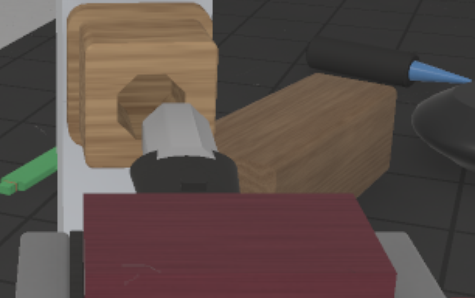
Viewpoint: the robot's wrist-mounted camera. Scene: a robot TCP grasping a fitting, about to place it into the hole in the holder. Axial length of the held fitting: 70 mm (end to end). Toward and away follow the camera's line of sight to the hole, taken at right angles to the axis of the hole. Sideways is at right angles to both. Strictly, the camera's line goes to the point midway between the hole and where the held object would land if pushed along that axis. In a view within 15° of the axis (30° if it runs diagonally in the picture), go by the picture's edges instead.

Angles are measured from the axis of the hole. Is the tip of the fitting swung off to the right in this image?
Yes.
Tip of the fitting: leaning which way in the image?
Right
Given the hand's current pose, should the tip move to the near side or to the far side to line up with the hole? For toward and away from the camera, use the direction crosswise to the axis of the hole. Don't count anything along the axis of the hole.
near side
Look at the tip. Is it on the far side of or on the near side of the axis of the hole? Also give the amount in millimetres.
4.8 mm to the far side
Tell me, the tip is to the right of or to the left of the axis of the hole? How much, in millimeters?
2.0 mm right
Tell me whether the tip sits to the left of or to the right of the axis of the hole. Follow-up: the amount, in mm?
2.0 mm right
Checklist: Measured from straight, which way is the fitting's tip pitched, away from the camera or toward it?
The tip is pitched 2° toward the camera.
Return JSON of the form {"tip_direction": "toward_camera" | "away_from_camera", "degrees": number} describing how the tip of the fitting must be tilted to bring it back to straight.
{"tip_direction": "away_from_camera", "degrees": 2}
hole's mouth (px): x=151, y=107
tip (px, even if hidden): x=174, y=132
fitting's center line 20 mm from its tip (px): x=186, y=184
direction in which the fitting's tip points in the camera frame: [0.00, -0.38, 0.93]
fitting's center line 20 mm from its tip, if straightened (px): x=194, y=177
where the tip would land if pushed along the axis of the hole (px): x=172, y=126
